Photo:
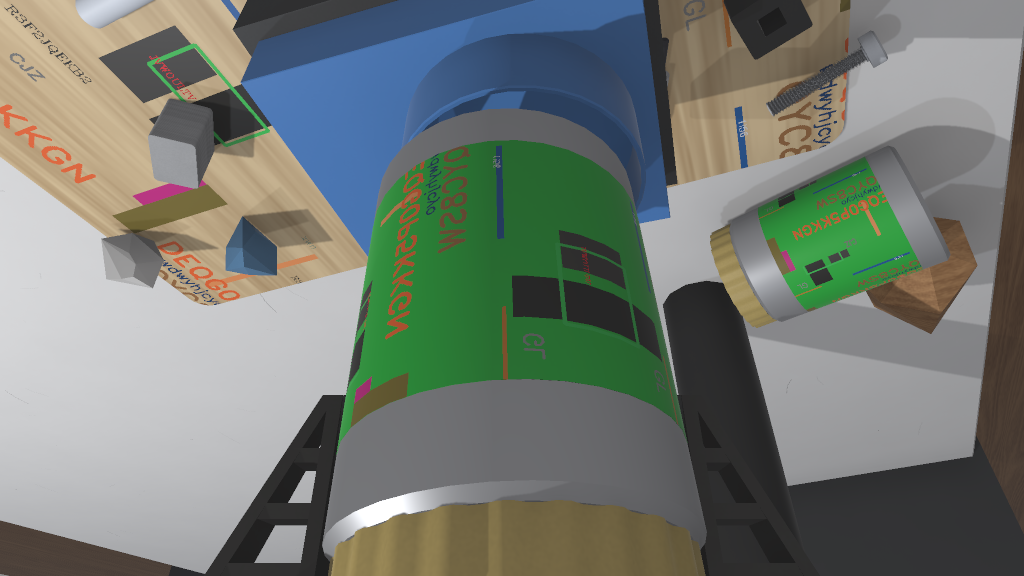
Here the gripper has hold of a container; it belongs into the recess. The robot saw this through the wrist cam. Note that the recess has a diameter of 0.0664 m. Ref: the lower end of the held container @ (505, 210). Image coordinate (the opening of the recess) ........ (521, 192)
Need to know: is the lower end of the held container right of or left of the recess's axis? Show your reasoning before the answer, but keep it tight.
Leading end at (505, 210), recess at (521, 192)
Gap along the axis ≈ 12.5 mm
Pushed straight in, it lands at (505, 177)
Its miss has a component of 15.8 px left
Scale that way ≈ 3.61 px/mm
Offset = 15.8 / 3.61 = 4.4 mm
Answer: left
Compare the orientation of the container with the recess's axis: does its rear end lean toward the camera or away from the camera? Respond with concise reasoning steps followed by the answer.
If it were straight, the container would be seen about 46° from end-on
It's seen about 44° from end-on
Its rear end leans 46 - 44 = 2° toward the camera, so its leading end points away from the camera
Answer: toward
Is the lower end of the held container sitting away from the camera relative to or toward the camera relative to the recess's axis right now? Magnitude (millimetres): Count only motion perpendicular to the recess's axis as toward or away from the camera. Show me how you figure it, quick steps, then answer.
Leading end at (505, 210), recess at (521, 192)
Gap along the axis ≈ 12.5 mm
Pushed straight in, it lands at (505, 177)
Its miss has a component of 14.9 px toward the camera
Scale that way ≈ 2.67 px/mm
Offset = 14.9 / 2.67 = 5.6 mm
Answer: 5.6 mm toward
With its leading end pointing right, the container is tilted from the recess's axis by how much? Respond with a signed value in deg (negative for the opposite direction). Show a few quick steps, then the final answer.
Leading end at (505, 210)
50 mm back along its center line: (510, 375)
If it were straight, that would be at (504, 379)
The difference has a component of 6.3 px right
At about 4.73 px/mm, that's 6.3 / 4.73 = 1.3 mm
Its rear end leans asin(1.3 / 50) = 1° that way, so its leading end points left
Answer: -1
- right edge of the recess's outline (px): (639, 192)
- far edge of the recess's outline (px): (520, 267)
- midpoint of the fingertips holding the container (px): (511, 399)
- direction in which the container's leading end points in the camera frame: [-0.03, -0.77, 0.63]
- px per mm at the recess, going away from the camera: 2.6
